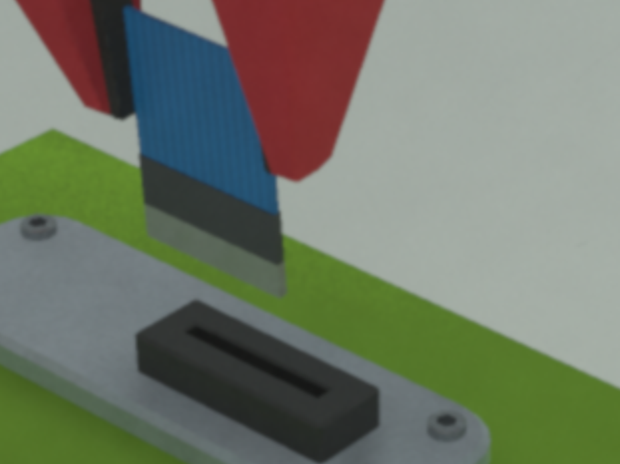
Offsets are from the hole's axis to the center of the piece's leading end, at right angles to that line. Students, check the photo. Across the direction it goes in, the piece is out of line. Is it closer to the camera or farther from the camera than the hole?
Closer
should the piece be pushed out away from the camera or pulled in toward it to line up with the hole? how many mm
pushed out away from the camera, 3.3 mm
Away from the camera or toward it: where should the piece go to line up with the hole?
Away from it
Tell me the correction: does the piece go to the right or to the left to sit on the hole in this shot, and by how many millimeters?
To the right, 3.6 millimeters
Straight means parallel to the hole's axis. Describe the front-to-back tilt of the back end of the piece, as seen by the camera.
Leaning toward the camera
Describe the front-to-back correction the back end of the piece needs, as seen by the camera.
Leaning away from the camera
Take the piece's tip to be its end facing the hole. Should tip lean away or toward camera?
toward
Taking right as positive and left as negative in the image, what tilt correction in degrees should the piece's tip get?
-2°
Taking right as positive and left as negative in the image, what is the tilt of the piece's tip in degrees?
2°
